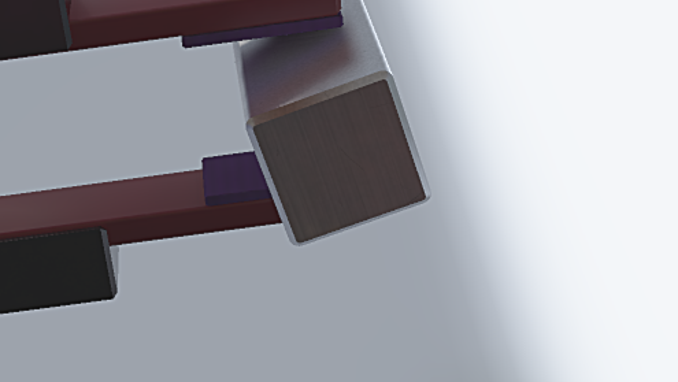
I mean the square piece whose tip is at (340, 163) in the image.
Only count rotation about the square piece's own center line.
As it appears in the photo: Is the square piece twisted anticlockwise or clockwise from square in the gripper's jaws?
anticlockwise
